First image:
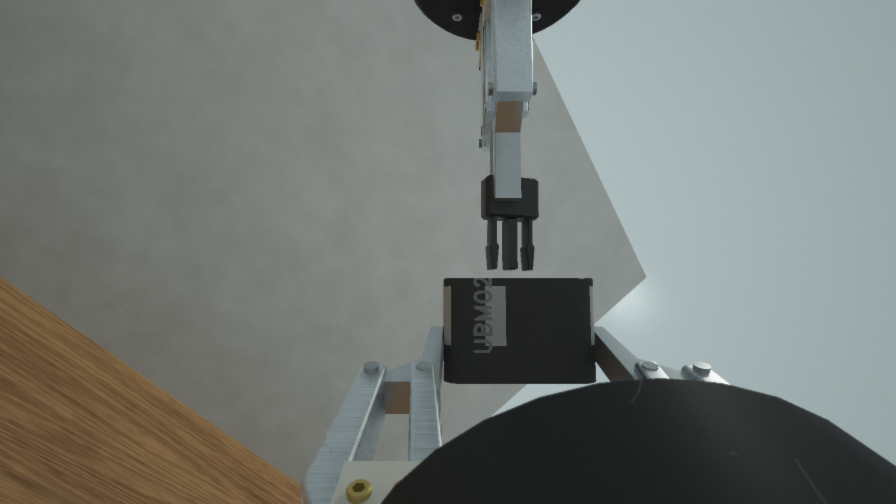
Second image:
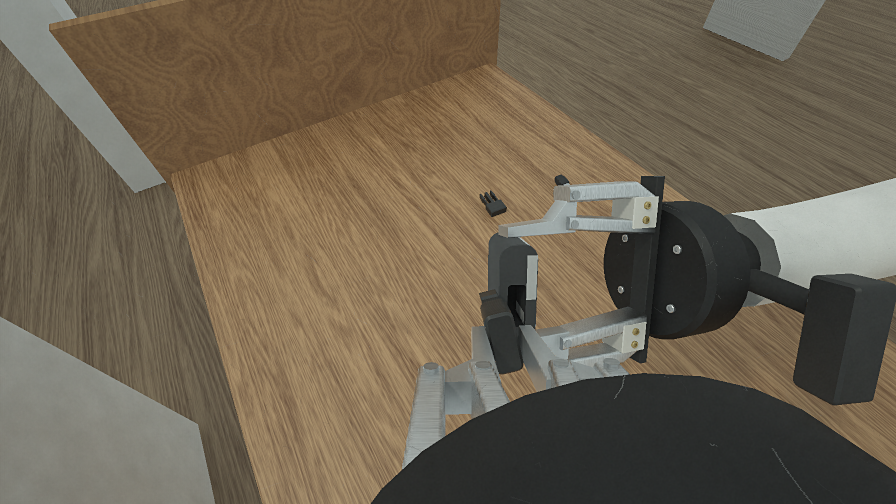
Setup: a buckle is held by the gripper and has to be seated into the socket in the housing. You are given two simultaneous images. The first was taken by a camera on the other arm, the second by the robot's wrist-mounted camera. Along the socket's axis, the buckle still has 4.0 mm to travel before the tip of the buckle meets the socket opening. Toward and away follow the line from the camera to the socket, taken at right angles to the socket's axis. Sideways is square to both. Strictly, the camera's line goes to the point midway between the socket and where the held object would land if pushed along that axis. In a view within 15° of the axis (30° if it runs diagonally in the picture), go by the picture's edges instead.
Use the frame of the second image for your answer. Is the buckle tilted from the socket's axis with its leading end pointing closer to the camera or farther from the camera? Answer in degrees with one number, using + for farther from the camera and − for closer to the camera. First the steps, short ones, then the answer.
Leading end at (491, 309)
30 mm back along its center line: (501, 335)
If it were straight, that would be at (502, 336)
The difference has a component of 1.3 px closer to the camera
At about 2.47 px/mm, that's 1.3 / 2.47 = 0.5 mm
Its tail end leans asin(0.5 / 30) = 1° that way, so its leading end points farther from the camera
Answer: 1
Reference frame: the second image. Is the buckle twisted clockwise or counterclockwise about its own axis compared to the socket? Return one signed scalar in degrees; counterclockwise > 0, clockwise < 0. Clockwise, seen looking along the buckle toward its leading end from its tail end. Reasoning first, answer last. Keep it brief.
Across its leading end, its midline runs from (483, 311) to (499, 307)
Matched to the socket, that would run from (482, 309) to (499, 308)
So it's rolled about 13° counterclockwise
Answer: 13
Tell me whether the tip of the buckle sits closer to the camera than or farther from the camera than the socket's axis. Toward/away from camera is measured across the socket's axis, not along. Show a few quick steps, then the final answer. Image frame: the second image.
The second image: leading end at (491, 309), socket at (516, 306)
The first image: leading end at (509, 270), socket at (513, 278)
Let g be the gap along the axis, d the offset away from the second image's camera, and s the offset to the right in the second image
s ≈ -10.9 mm
In the second image it looks -4.5 mm out along the axis: 0.39 g + 0.92 d + 0.07 s = -4.5
In the first image it looks 3.5 mm out along the axis: 1.0 g + 0.02 d + 0.03 s = 3.5
Solving: g = 3.9 mm, d = -5.7 mm
Answer: Closer
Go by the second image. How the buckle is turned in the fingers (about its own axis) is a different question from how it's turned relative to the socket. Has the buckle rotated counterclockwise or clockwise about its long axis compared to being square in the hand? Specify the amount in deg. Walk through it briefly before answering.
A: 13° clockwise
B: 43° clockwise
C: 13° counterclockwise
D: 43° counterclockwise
Across its leading end, its midline runs from (483, 311) to (499, 307)
Square in the fingers, that would run from (482, 309) to (499, 308)
So it's rolled about 13° counterclockwise
Answer: C
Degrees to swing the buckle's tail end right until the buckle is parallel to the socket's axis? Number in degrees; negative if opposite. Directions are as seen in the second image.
0
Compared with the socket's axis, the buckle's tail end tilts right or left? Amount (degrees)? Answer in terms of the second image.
0°
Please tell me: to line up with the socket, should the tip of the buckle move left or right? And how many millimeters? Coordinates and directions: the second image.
10.9 mm right
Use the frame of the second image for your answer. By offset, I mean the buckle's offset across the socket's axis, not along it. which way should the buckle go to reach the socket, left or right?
right
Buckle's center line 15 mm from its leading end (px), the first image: (509, 234)
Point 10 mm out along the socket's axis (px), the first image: (513, 252)
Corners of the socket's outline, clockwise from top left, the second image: (507, 285), (526, 284), (525, 326), (507, 327)
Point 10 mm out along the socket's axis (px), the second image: (521, 313)
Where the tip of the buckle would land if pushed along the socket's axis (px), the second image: (490, 306)
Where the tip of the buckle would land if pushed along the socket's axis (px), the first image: (510, 279)
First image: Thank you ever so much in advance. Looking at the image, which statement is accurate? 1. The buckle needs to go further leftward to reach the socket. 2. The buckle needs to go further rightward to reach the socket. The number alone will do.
2
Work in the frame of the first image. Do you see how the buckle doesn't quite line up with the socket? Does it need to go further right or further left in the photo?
It needs to go further right.
